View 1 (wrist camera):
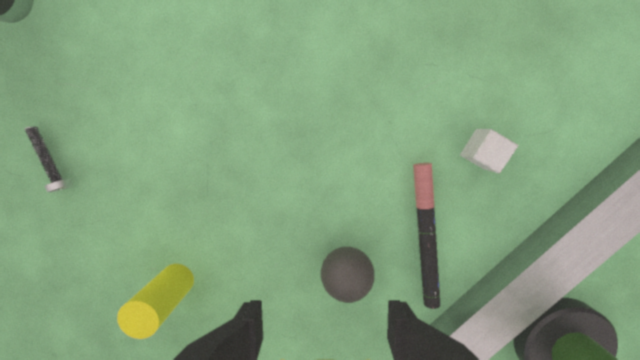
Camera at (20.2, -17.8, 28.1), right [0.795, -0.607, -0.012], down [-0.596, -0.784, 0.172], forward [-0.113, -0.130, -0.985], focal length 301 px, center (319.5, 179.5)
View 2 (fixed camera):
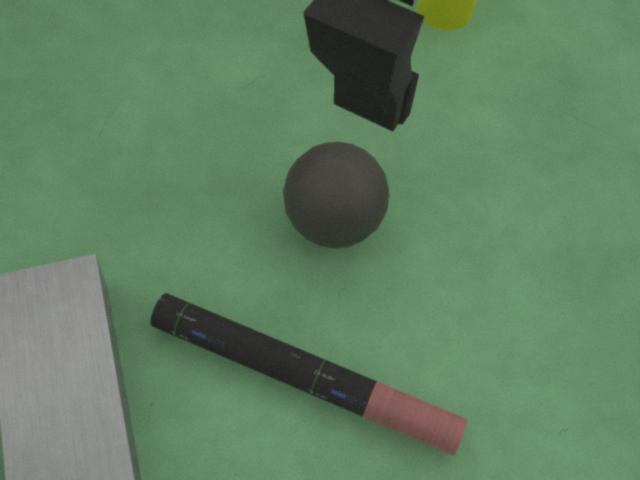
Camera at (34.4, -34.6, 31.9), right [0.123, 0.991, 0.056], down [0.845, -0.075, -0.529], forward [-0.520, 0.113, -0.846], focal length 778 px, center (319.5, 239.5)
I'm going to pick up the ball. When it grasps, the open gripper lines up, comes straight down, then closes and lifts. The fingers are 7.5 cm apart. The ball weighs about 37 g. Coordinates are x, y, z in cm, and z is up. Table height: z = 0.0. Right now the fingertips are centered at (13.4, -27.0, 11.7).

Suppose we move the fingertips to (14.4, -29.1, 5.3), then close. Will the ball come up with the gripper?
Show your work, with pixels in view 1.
Open fingertips: (304, 282) and (396, 281)
Their height above the table: 5.3 cm
Way in: clear.
Between the pads: nothing. They close 0.4 cm short of it.
Answer: No

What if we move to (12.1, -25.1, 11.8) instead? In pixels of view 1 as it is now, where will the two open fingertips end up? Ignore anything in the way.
(226, 310) and (351, 309)
